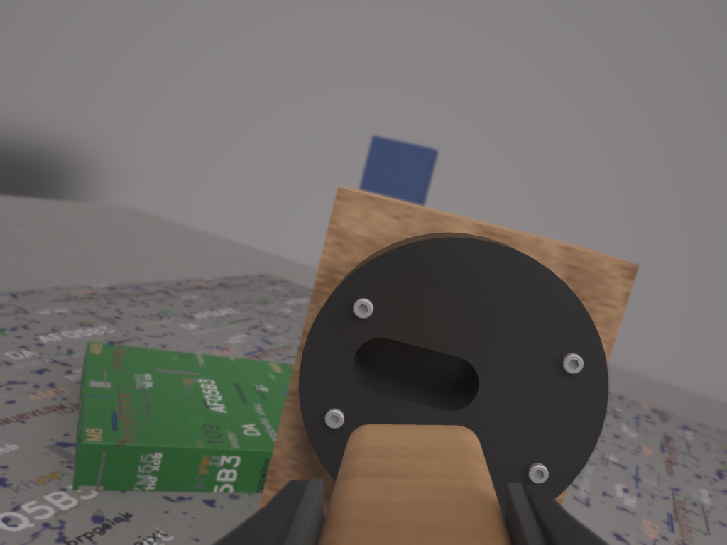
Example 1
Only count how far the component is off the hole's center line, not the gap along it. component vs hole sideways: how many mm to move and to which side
1.2 mm, right
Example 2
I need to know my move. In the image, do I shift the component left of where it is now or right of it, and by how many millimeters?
Right of it, 1.2 mm
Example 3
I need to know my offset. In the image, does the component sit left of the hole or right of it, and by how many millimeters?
Left of it, 1.2 mm
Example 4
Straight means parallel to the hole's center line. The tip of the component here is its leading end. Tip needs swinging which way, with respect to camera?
Toward the camera.
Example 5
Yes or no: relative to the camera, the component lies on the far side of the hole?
Yes
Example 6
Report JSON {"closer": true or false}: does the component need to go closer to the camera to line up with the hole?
{"closer": true}
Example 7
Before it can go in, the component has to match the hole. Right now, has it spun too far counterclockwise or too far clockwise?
counterclockwise
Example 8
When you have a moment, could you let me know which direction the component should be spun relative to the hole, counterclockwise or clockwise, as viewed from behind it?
Clockwise
